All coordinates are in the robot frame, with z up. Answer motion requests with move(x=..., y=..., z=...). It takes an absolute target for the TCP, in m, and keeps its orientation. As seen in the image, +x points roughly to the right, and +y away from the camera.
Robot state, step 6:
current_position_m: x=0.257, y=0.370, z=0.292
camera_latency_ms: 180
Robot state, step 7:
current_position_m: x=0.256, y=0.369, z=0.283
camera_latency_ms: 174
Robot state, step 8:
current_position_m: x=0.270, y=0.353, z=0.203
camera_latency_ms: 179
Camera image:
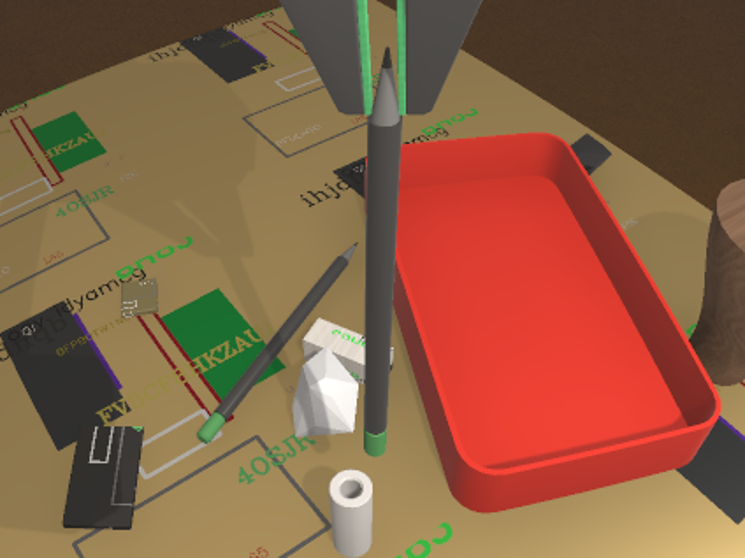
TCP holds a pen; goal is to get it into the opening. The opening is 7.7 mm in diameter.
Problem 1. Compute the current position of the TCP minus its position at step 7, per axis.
x=0.014, y=-0.016, z=-0.080
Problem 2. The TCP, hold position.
move(x=0.270, y=0.353, z=0.203)
